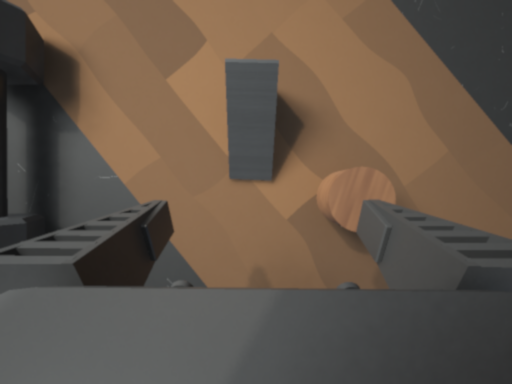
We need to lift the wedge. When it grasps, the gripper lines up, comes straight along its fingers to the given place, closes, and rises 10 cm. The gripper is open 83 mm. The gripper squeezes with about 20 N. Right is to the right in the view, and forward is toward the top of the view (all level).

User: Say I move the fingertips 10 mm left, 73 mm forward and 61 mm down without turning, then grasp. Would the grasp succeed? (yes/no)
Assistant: yes
